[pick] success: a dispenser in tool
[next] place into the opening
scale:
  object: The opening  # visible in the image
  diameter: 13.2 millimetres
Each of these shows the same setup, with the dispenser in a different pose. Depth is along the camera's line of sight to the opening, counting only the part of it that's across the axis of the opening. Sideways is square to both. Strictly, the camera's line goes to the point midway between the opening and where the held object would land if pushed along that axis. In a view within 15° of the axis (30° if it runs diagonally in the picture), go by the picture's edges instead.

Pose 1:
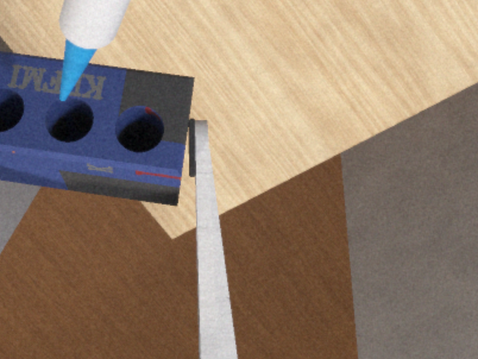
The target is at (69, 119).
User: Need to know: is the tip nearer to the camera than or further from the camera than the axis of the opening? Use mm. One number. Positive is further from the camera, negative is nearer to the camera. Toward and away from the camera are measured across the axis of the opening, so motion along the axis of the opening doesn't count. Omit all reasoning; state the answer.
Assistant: -3

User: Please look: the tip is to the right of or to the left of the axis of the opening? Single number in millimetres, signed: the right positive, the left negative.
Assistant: 0

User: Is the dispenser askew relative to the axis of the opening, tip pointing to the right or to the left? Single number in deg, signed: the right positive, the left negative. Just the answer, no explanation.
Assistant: -18

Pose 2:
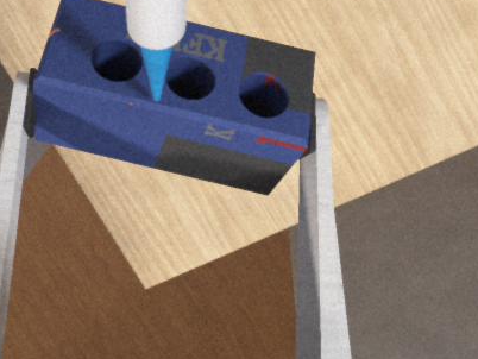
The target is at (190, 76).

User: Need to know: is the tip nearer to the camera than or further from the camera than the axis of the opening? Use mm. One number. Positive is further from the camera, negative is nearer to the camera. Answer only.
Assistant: -10

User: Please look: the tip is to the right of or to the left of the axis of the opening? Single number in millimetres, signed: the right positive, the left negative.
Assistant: -6

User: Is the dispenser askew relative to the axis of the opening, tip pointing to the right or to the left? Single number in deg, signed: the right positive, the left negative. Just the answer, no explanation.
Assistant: 8

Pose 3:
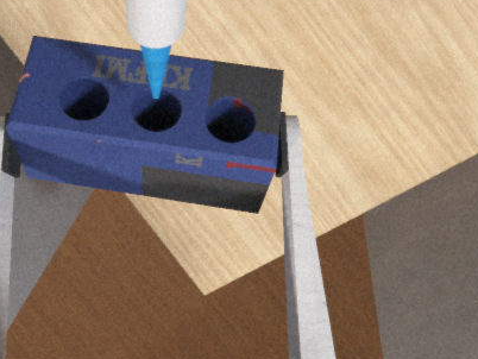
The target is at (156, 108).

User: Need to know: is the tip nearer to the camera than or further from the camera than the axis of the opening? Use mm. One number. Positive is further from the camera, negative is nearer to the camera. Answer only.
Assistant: -2

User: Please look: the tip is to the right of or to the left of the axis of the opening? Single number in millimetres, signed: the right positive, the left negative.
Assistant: 0

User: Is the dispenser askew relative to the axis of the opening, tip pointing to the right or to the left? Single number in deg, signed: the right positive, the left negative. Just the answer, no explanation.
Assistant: 0

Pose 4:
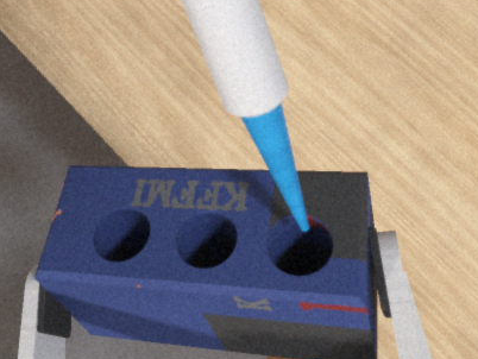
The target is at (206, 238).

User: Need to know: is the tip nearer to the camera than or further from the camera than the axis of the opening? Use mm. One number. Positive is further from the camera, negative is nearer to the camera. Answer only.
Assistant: -8

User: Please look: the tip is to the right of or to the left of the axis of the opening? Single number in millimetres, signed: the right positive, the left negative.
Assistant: 19

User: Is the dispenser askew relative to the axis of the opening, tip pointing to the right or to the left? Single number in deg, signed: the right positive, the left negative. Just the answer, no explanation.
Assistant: 0

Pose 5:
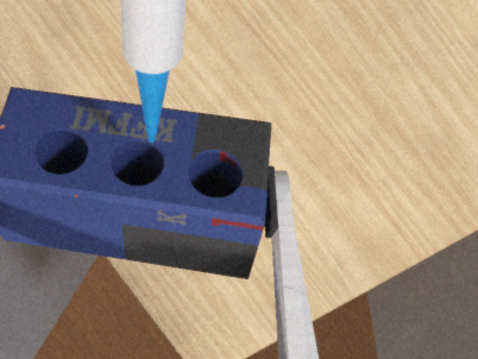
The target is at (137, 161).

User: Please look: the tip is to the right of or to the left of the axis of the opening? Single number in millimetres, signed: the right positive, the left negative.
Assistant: 4

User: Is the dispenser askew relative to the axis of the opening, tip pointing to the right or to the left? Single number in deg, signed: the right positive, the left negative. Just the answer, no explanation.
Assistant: -1

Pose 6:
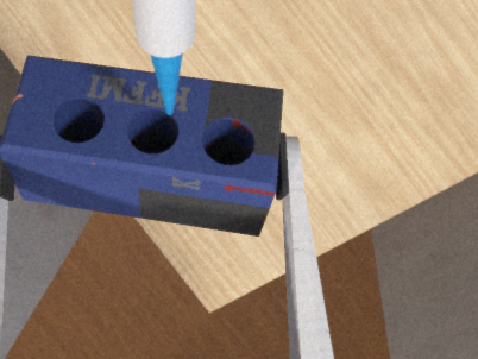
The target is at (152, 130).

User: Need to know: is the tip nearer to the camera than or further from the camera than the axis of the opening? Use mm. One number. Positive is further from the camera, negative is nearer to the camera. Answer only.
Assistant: 0

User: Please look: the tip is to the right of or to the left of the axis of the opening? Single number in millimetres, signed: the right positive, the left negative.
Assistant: 4

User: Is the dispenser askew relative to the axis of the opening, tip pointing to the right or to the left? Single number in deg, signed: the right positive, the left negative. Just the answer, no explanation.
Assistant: 2

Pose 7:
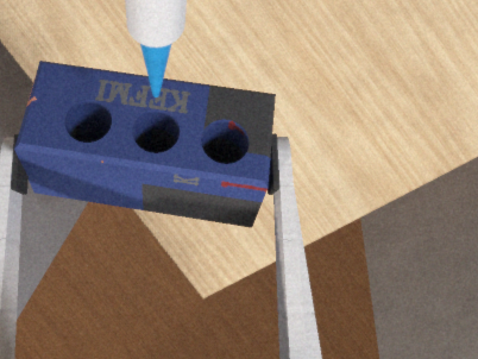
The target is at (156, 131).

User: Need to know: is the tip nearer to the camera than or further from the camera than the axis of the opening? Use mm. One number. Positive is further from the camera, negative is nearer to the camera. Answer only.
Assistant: -2

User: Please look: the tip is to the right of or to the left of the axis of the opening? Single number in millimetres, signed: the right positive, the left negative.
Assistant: 0

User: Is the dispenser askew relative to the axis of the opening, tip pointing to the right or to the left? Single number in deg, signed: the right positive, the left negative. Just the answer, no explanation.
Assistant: 0

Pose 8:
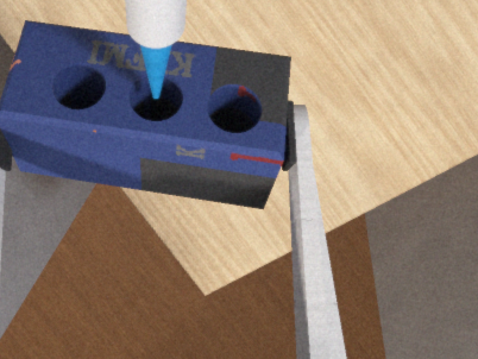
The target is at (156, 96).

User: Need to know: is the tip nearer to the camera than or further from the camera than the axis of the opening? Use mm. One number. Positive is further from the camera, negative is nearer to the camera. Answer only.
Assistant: 0

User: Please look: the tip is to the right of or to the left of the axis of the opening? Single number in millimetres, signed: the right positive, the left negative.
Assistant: 0

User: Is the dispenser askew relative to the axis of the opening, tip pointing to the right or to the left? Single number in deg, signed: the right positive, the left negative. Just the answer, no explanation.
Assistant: 0
